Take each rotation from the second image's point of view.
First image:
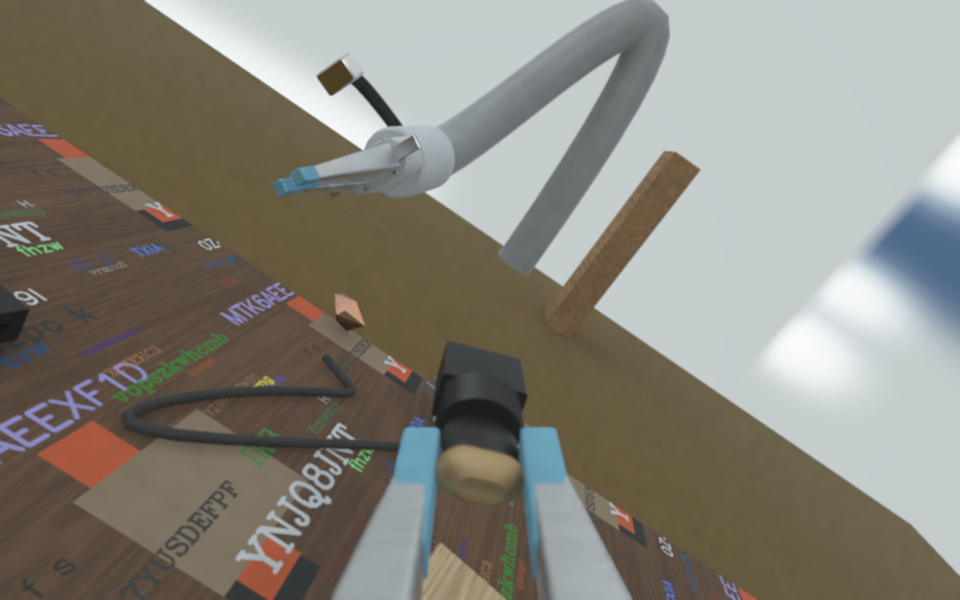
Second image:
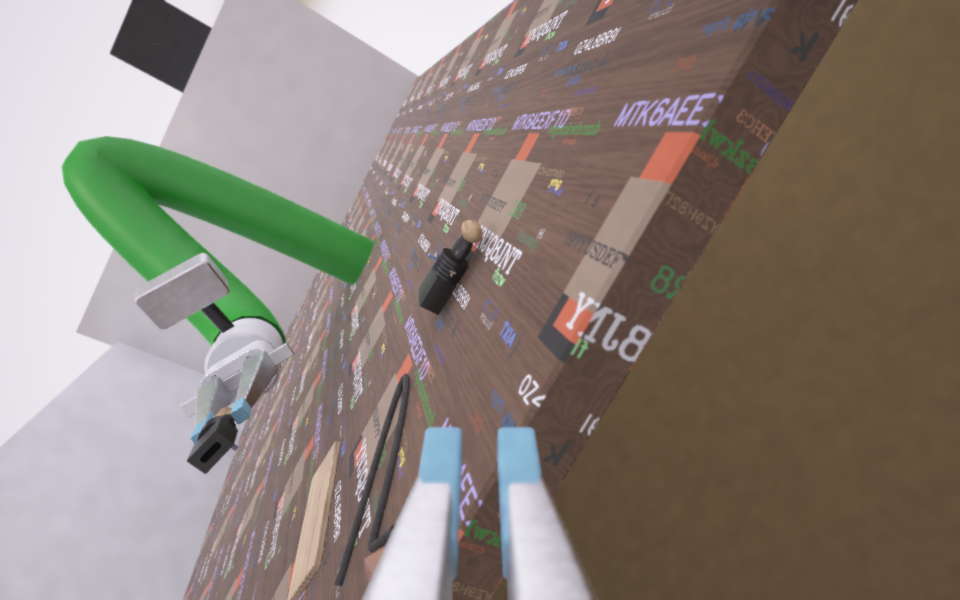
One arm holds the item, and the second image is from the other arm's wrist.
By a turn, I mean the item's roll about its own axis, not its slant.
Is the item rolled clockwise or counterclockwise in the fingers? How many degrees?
16° counterclockwise
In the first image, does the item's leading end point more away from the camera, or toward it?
away
